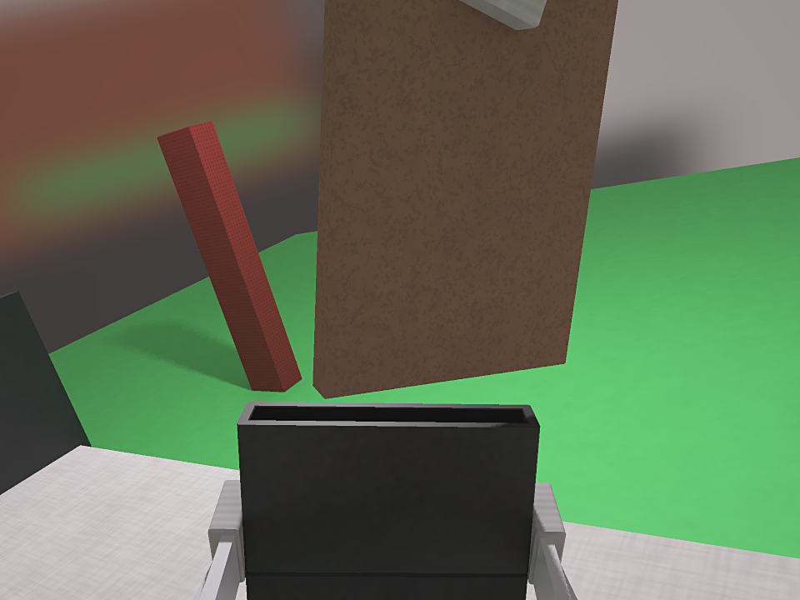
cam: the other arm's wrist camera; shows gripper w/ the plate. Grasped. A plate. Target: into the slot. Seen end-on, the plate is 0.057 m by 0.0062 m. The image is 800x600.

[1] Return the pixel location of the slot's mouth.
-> (389, 414)

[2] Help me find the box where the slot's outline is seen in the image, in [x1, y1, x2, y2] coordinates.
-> [249, 406, 528, 422]

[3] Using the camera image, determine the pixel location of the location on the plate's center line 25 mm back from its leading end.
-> (459, 256)

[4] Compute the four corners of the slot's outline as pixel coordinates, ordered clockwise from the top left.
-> (255, 406), (522, 408), (528, 422), (249, 419)

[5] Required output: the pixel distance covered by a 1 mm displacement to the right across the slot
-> 4.8

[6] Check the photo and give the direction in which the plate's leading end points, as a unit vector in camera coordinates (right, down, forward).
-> [-0.07, 0.96, 0.27]

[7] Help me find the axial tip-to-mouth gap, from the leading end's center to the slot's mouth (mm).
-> 9

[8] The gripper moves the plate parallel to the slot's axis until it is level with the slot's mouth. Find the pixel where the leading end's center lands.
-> (447, 415)

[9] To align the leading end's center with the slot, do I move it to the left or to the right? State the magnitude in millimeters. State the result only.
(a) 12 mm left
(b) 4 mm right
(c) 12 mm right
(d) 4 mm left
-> a

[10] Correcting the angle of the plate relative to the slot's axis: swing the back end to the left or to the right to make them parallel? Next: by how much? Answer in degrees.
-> 3° left

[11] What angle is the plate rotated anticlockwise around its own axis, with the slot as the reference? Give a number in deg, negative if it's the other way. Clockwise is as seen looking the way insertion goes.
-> 27

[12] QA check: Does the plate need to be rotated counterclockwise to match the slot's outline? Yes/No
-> No
